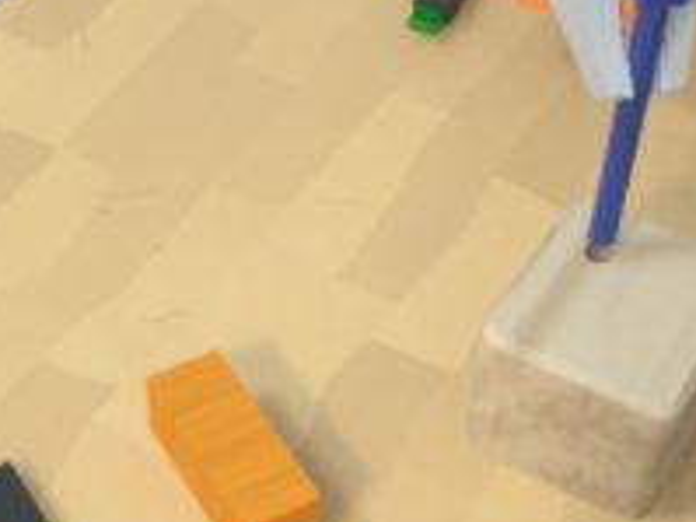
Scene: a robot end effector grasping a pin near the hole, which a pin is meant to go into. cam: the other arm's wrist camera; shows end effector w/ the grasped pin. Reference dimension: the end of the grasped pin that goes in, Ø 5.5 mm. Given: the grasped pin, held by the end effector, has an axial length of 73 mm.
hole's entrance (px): (598,252)
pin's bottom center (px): (601,237)
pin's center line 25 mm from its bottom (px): (624,138)
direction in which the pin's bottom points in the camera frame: [-0.05, 0.61, 0.79]
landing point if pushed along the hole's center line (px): (598,252)
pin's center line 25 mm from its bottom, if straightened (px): (624,137)
